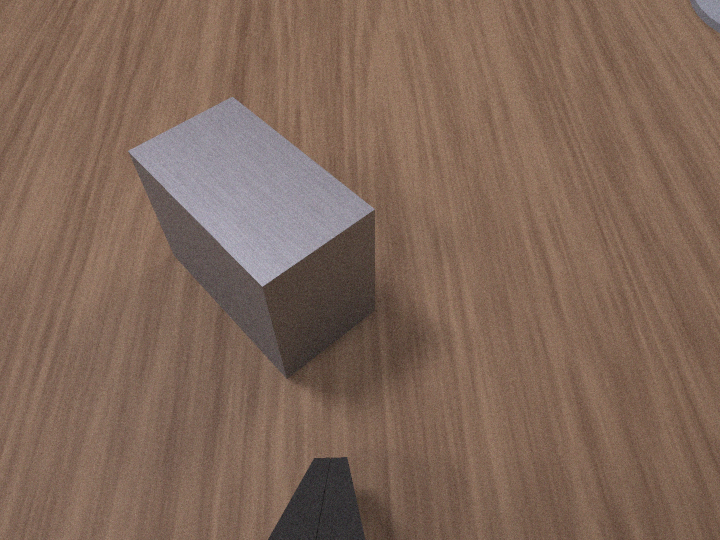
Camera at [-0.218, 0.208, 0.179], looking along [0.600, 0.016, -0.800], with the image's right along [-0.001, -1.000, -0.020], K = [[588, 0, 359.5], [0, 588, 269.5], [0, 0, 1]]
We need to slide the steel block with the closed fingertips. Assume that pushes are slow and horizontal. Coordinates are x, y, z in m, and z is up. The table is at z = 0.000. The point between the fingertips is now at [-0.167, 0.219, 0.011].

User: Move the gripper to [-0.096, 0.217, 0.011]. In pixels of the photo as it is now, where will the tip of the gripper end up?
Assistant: [343, 280]

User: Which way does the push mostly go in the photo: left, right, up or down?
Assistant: up

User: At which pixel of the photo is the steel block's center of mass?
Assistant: [259, 235]

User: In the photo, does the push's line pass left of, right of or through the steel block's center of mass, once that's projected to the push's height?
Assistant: Right of it

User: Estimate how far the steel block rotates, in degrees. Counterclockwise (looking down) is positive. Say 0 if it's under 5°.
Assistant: 23
